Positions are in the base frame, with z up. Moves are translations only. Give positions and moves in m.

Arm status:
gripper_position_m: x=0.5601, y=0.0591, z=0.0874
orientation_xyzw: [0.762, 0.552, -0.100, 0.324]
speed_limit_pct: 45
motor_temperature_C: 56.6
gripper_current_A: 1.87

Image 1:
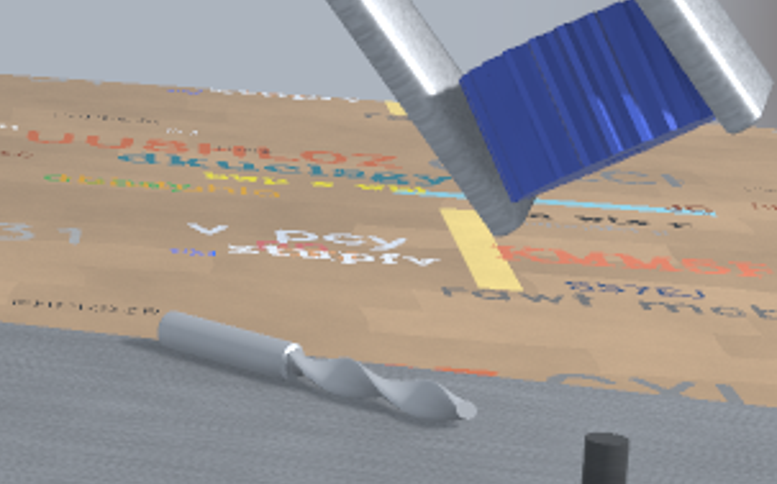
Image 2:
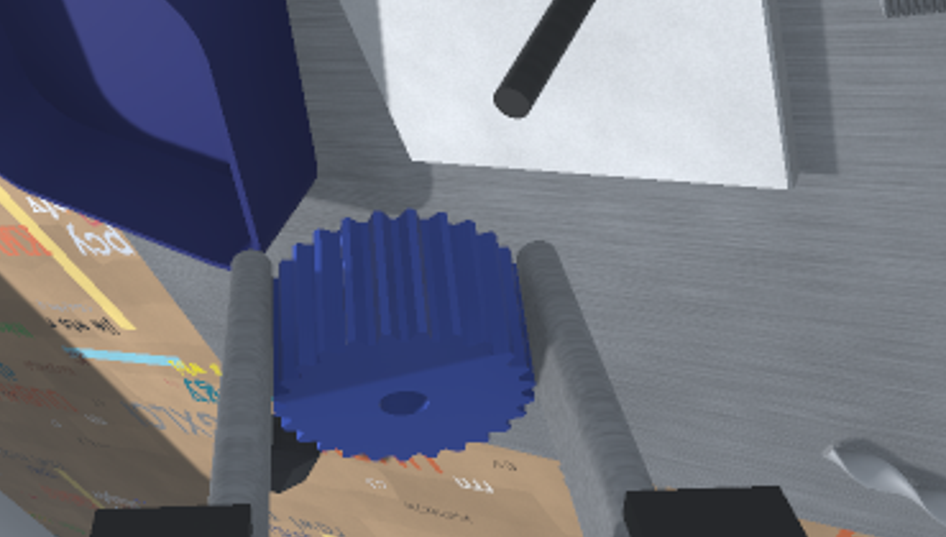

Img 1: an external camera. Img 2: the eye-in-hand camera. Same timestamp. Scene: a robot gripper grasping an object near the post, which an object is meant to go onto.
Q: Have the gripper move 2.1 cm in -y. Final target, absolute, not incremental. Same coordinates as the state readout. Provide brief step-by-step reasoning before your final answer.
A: Now at x=0.5601, y=0.0591, z=0.0874
Move by x=0.0000, y=-0.0210, z=0.0000
x: 0.5601 + 0.0000 = 0.5601
y: 0.0591 - 0.0210 = 0.0381
z: 0.0874 + 0.0000 = 0.0874
Answer: x=0.5601, y=0.0381, z=0.0874
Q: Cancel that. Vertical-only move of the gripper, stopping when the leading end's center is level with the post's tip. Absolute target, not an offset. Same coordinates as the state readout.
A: x=0.5601, y=0.0591, z=0.0421
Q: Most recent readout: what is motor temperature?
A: 56.6 C
